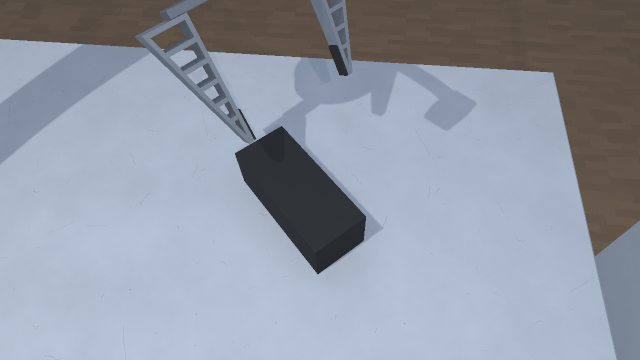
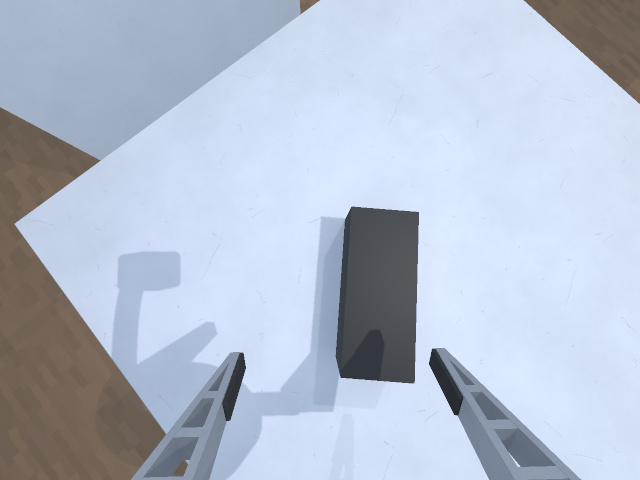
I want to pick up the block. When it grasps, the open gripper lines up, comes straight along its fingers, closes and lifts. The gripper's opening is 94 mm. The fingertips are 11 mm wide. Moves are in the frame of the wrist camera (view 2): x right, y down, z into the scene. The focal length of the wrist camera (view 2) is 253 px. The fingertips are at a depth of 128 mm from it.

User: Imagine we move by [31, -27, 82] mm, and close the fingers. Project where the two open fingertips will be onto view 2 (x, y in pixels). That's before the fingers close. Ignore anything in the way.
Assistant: [311, 280] and [423, 278]

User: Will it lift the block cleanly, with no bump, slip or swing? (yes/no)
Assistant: yes

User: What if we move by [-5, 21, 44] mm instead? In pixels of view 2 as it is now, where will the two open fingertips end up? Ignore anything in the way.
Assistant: [256, 360] and [394, 357]

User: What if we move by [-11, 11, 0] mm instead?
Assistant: [224, 382] and [409, 377]

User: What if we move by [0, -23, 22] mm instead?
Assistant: [256, 304] and [413, 301]

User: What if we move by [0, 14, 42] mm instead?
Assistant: [263, 351] and [402, 348]

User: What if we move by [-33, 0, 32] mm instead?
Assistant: [208, 335] and [356, 332]

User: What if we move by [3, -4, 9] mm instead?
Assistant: [255, 345] and [427, 341]

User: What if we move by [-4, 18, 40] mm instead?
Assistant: [257, 358] and [397, 355]

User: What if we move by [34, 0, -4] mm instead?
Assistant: [311, 363] and [500, 359]
